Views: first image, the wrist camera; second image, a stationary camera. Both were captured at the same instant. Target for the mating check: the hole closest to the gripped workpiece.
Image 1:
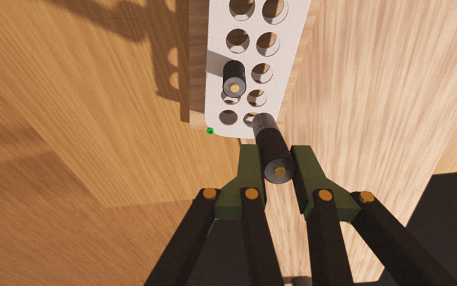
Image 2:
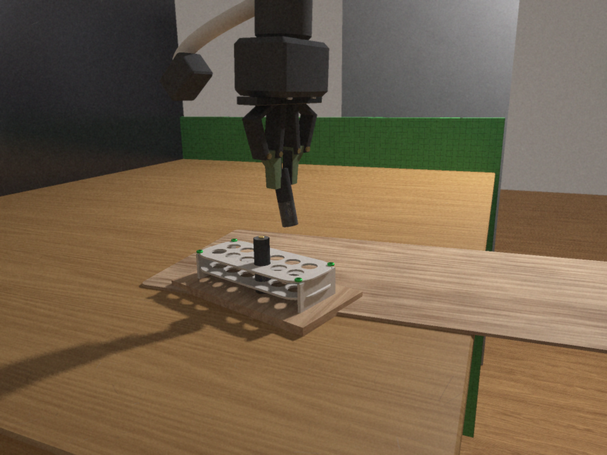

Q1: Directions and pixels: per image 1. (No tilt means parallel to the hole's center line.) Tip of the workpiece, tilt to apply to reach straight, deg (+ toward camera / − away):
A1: 12°

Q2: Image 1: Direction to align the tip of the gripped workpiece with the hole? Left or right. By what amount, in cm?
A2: Left, 0.1 cm

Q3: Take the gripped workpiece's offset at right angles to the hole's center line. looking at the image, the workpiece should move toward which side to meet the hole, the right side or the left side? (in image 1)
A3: the left side

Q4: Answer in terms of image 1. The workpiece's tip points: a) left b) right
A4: a

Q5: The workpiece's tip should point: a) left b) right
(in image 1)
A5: b
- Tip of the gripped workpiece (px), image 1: (263, 123)
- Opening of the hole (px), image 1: (256, 98)
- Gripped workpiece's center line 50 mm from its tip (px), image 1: (279, 171)
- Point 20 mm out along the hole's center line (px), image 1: (259, 114)
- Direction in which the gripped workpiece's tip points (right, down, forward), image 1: [-0.01, -0.48, 0.88]
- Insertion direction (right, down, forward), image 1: [0.01, -0.65, 0.76]
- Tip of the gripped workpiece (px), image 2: (290, 225)
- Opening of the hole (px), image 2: (292, 261)
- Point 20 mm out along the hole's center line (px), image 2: (291, 240)
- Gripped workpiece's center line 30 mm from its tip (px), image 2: (284, 191)
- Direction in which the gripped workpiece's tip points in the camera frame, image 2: [0.18, 0.97, 0.14]
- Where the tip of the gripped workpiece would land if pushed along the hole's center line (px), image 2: (291, 261)
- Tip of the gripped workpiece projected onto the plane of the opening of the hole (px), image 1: (258, 96)

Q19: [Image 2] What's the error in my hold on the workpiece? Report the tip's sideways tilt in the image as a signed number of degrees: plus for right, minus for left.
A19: 9°

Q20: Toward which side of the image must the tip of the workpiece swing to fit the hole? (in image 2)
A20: Left

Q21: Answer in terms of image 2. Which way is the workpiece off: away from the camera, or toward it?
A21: away

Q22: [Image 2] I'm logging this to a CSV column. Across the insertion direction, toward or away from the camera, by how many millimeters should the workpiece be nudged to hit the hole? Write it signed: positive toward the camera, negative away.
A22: 2
